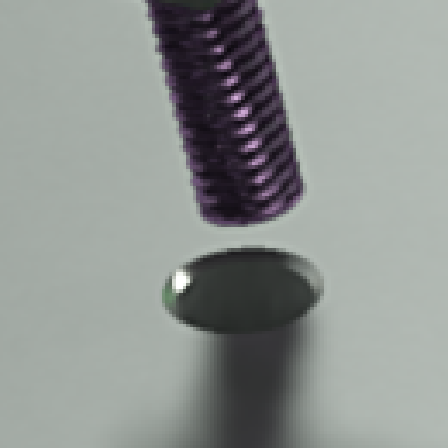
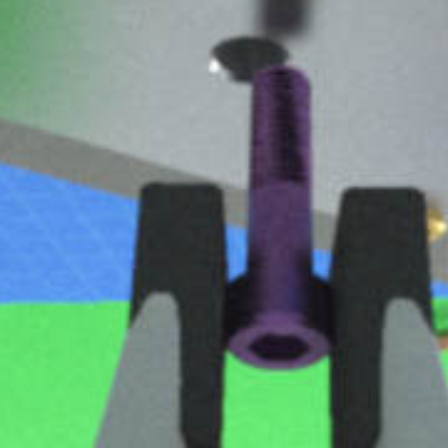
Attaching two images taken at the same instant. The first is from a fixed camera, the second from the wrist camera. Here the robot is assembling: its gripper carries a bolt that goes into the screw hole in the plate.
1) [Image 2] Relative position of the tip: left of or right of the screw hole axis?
right
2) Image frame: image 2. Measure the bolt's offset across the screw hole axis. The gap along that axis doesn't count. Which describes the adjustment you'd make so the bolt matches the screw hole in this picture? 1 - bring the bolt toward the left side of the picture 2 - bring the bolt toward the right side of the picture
1
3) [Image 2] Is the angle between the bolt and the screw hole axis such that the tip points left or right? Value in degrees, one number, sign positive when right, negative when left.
-1
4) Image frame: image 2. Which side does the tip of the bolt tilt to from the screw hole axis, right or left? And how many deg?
left, 1°
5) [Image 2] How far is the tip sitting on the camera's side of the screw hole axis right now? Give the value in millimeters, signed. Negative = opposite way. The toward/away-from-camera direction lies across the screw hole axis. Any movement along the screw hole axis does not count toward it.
1.0
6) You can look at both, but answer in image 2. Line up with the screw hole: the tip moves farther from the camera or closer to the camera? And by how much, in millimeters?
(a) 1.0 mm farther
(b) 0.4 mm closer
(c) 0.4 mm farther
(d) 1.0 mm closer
a
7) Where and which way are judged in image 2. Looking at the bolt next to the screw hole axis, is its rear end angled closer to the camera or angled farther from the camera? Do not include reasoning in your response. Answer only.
closer
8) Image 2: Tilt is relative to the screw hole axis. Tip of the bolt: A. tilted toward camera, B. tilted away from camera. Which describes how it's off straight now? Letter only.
B
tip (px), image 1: (252, 203)
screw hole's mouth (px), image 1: (243, 290)
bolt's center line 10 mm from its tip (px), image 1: (209, 31)
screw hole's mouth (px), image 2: (250, 61)
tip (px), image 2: (281, 84)
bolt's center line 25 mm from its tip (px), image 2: (279, 305)
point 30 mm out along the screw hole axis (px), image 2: (236, 348)
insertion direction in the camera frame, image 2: [0.04, -0.87, 0.48]
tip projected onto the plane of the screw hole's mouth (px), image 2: (281, 56)
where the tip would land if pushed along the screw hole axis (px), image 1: (257, 256)
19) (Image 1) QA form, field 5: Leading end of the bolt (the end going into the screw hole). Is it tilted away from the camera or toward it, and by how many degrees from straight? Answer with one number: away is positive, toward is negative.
-6°
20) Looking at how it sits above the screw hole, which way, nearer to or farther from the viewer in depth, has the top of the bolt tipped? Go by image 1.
Away from the viewer
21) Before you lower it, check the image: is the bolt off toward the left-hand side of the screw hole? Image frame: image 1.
No
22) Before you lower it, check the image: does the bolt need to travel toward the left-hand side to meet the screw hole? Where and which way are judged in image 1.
Yes
